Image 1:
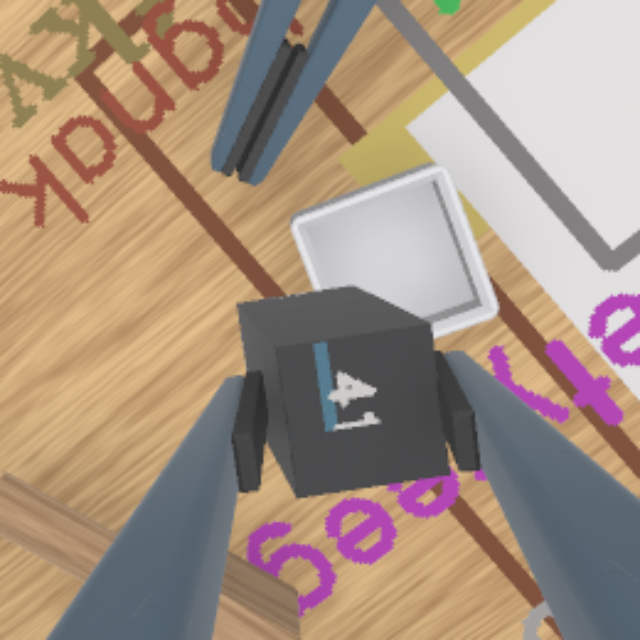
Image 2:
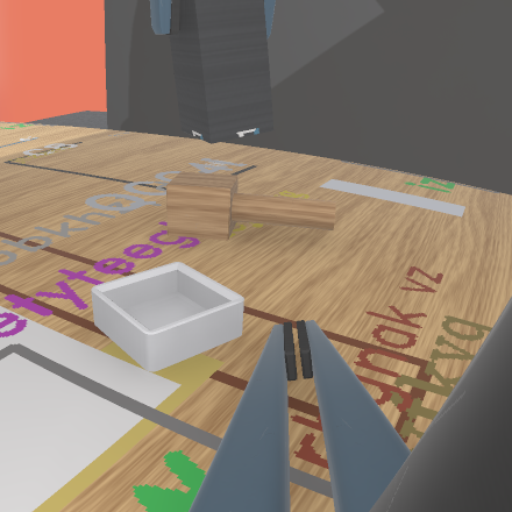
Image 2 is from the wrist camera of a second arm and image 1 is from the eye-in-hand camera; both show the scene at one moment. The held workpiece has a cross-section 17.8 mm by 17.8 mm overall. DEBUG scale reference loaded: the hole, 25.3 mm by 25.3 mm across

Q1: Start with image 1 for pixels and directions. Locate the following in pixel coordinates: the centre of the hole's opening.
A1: [394, 268]
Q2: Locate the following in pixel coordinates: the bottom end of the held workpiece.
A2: [302, 351]
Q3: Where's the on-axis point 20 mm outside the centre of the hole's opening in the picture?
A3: [409, 284]
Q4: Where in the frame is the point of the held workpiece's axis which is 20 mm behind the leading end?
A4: [329, 377]
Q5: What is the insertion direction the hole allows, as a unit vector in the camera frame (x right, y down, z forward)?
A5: [0.12, -0.15, 0.98]
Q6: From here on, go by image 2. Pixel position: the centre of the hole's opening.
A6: [165, 292]
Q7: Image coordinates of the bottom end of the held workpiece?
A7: [226, 130]
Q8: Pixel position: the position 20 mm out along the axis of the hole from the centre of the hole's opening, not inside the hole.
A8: [164, 221]
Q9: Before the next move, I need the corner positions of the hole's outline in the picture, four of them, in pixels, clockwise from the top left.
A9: [101, 287], [177, 265], [233, 297], [151, 326]
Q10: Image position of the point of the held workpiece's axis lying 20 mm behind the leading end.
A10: [218, 54]
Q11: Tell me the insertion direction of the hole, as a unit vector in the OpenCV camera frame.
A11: [0.00, 0.90, 0.43]
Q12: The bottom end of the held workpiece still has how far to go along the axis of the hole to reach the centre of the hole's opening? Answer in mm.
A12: 40.9 mm
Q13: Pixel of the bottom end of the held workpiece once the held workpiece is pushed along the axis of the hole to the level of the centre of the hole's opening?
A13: [222, 273]
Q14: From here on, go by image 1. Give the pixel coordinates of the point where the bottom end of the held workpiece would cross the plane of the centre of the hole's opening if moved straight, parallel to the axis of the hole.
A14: [294, 304]
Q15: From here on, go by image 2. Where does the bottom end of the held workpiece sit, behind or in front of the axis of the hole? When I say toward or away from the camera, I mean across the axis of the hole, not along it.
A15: Behind
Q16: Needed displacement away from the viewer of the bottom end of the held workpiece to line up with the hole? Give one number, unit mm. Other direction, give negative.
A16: -12.0
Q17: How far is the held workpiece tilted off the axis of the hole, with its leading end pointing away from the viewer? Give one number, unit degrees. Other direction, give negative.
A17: 5
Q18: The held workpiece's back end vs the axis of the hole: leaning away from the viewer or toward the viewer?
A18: Toward
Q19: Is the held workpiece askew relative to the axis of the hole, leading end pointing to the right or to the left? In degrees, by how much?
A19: 7° right
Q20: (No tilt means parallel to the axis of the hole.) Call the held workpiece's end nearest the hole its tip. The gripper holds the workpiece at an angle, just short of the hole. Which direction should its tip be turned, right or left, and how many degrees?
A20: Left, 7 degrees
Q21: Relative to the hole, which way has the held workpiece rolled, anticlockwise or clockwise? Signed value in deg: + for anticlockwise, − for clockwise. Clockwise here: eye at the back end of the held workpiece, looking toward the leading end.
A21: -13
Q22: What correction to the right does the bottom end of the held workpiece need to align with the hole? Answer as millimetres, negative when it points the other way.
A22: -15.5
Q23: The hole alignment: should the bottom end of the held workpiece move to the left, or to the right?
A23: Left
